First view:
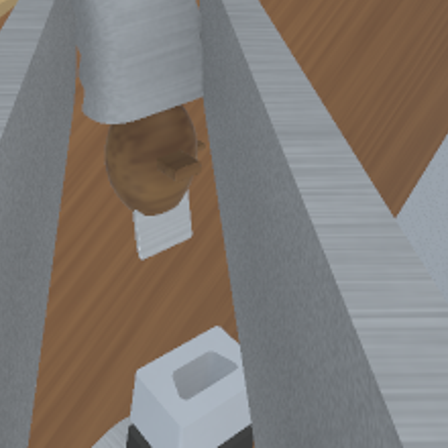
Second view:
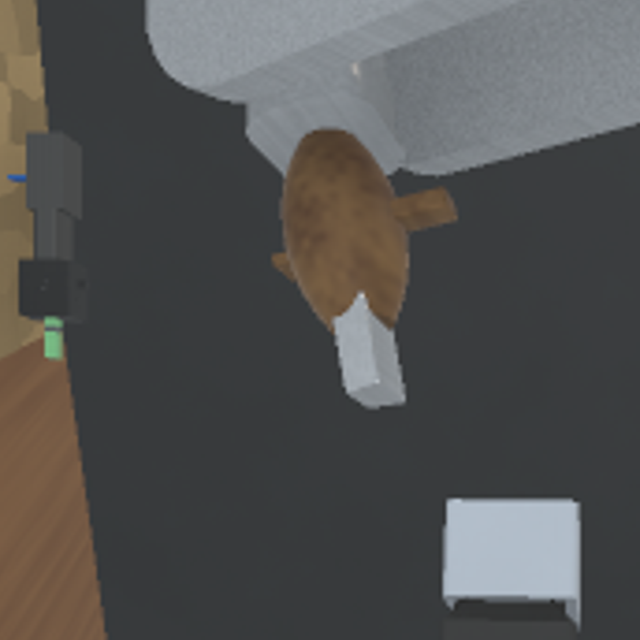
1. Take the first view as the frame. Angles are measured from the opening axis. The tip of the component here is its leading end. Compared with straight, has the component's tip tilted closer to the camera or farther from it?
Closer to the camera.
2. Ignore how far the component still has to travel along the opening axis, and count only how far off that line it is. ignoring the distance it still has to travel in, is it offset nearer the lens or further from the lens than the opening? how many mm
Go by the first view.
further from the lens, 8 mm
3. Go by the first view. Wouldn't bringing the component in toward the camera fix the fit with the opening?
Yes
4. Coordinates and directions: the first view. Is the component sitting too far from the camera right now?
Yes
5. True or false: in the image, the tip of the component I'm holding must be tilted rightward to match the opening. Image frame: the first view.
False
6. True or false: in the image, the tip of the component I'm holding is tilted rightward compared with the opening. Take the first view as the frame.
True
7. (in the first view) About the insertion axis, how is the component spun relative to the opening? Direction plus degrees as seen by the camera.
CW 6.9°
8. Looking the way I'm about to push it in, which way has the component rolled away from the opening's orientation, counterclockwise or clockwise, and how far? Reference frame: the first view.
Clockwise, 6.9°.
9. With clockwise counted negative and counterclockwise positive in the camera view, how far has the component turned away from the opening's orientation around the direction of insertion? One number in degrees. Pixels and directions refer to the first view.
-6.9°
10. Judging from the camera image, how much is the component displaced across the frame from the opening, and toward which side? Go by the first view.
7 mm toward the left
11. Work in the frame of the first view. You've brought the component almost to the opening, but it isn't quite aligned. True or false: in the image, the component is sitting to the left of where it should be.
True
